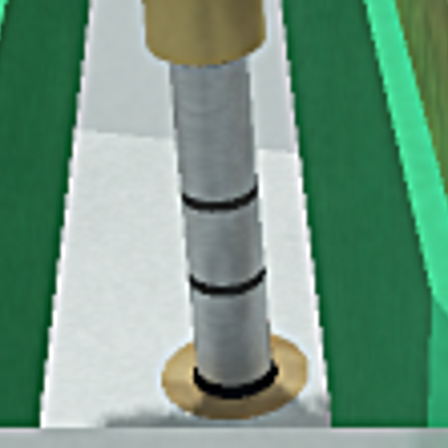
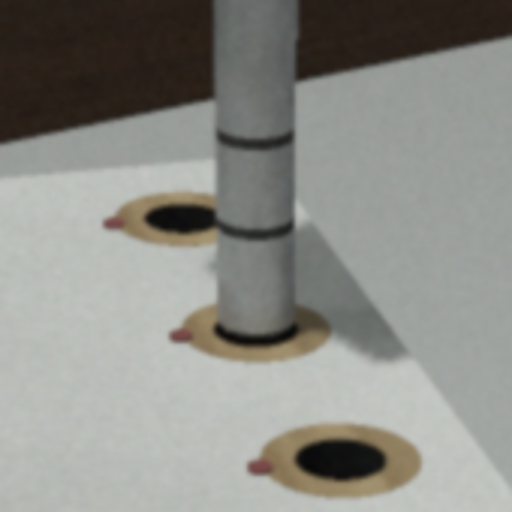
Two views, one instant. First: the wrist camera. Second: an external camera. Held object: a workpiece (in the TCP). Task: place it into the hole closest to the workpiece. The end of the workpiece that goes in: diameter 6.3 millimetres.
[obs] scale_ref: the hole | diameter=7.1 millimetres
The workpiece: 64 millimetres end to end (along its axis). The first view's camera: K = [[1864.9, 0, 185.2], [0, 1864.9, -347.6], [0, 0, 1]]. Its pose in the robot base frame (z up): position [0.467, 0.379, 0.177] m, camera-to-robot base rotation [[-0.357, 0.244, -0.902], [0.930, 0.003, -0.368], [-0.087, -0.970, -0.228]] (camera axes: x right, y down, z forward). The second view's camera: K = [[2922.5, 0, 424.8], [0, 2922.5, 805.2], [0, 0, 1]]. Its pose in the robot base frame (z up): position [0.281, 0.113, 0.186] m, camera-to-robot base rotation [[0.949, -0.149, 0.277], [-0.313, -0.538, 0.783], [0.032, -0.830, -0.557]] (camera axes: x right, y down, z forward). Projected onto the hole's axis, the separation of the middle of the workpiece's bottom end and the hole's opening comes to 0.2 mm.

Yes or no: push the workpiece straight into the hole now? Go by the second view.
Yes. It's lined up and straight, so push it straight in.
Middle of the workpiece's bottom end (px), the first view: [235, 371]
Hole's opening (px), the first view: [235, 373]
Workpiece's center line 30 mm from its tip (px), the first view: [206, 38]
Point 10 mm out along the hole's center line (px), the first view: [225, 265]
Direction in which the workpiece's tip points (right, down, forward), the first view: [0.08, 0.97, 0.23]
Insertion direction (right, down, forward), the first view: [0.09, 0.97, 0.23]
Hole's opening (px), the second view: [255, 330]
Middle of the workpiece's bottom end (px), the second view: [256, 328]
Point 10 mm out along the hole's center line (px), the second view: [255, 215]
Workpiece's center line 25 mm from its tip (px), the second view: [254, 30]
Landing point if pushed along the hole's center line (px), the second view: [256, 330]
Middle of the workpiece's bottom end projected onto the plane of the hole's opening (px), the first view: [235, 373]
